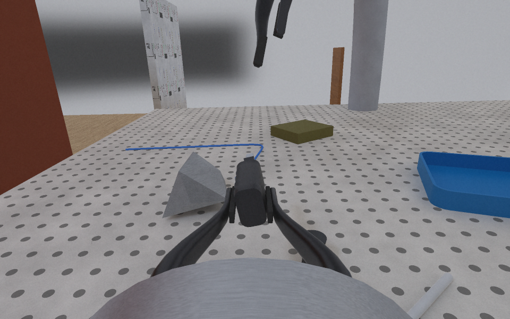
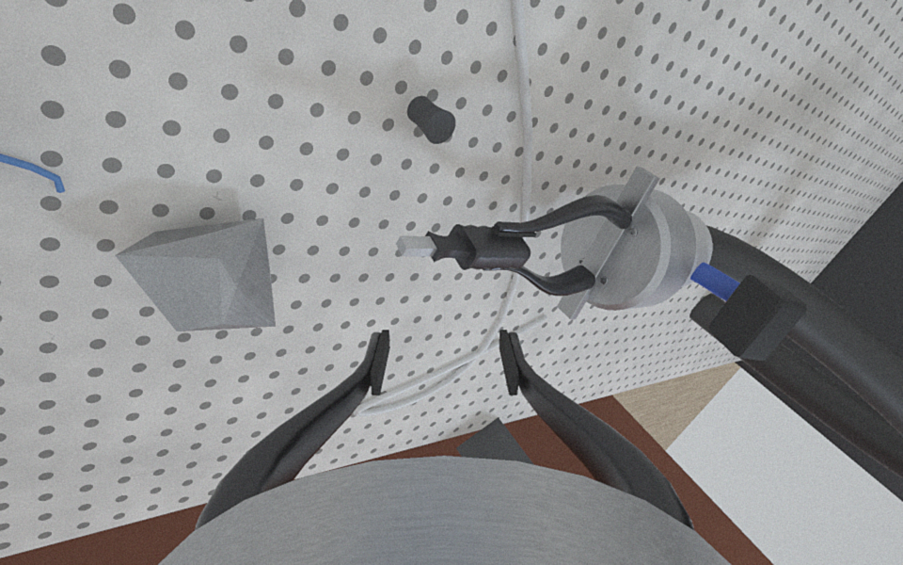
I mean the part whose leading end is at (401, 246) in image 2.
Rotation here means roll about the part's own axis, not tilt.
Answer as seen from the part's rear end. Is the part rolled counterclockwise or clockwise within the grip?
counterclockwise

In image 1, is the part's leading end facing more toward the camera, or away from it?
away

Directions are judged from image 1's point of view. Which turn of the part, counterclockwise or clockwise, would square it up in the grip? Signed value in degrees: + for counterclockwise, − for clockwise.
-12

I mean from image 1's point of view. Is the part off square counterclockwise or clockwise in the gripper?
counterclockwise
